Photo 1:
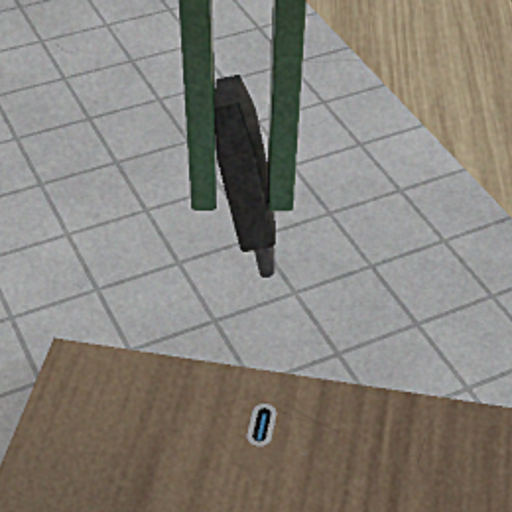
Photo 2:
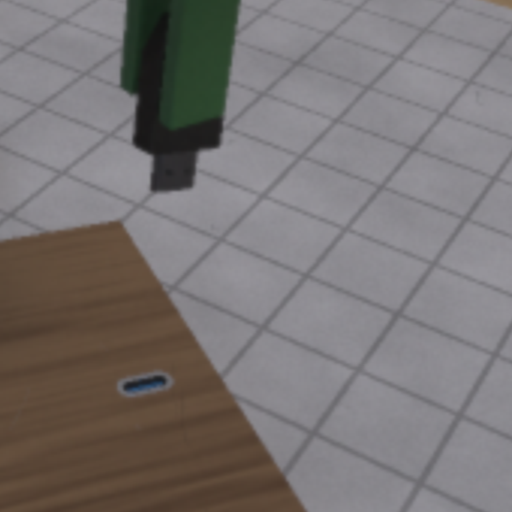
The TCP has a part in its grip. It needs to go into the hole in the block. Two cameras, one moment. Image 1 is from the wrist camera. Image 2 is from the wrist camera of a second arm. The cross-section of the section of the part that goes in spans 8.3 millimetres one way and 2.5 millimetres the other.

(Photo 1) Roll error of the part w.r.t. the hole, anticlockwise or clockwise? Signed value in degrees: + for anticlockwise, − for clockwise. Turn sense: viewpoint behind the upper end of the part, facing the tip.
11
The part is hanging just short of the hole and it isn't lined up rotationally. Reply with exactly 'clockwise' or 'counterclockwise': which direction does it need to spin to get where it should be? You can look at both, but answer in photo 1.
clockwise
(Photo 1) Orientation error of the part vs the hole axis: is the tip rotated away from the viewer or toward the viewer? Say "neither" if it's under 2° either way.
Toward
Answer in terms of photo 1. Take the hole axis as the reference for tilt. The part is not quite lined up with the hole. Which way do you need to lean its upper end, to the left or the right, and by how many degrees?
To the right, 13°
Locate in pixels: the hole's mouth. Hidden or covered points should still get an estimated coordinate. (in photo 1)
[261, 424]
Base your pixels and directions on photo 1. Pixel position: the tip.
[267, 263]
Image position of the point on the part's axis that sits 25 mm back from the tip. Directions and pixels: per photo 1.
[232, 114]
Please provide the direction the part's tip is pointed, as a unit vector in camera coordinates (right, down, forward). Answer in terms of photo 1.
[0.21, 0.66, 0.72]
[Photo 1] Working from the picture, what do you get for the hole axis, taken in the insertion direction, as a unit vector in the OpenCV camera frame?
[-0.01, 0.54, 0.84]
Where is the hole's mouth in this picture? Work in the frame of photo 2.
[144, 384]
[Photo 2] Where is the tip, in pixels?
[171, 188]
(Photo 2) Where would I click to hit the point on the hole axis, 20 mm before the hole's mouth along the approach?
[154, 299]
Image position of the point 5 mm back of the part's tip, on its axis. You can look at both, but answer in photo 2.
[175, 159]
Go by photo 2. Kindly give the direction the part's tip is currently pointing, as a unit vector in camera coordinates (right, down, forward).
[-0.10, 0.93, 0.36]
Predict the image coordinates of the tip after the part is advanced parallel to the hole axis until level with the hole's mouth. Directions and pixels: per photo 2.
[148, 383]
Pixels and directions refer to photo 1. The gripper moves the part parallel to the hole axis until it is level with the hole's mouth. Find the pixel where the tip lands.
[262, 421]
